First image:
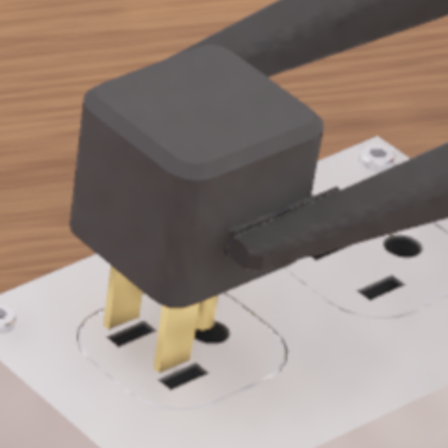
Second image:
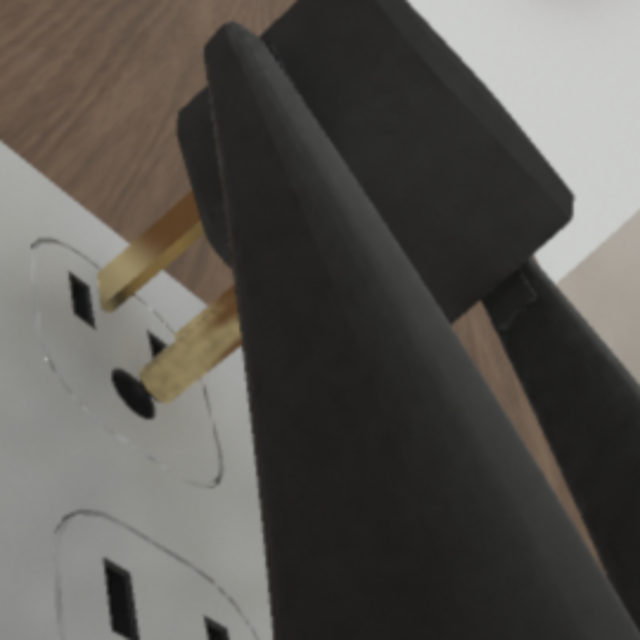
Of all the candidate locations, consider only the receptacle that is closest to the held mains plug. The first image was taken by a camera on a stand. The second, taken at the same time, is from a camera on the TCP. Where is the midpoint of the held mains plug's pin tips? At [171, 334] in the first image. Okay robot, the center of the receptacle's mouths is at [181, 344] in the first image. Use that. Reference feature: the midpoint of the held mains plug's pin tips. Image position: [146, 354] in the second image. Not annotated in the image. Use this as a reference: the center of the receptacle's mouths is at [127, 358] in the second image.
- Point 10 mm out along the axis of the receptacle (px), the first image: [188, 295]
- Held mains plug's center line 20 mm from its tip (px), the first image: [185, 235]
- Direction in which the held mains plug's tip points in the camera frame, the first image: [0.02, 0.79, 0.61]
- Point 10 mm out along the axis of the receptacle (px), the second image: [196, 301]
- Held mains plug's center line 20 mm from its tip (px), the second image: [285, 237]
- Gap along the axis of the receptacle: 0.0013 m
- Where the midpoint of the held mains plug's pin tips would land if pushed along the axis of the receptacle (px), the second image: [137, 361]
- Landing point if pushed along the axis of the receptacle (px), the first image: [170, 340]
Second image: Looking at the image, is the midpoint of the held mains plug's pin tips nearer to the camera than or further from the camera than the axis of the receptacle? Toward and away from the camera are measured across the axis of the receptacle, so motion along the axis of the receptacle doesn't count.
Further
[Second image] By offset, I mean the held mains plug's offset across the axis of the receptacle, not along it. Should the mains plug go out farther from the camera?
No
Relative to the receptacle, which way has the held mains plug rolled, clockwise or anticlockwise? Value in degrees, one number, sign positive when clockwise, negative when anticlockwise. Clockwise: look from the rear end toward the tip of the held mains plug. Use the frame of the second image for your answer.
+1
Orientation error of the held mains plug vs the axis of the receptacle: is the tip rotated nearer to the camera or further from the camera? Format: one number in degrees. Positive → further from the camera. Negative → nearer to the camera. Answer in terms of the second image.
0
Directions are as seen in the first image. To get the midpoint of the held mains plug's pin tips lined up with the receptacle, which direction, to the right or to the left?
Right
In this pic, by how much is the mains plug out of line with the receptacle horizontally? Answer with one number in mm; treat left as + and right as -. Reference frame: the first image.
+1.9 mm
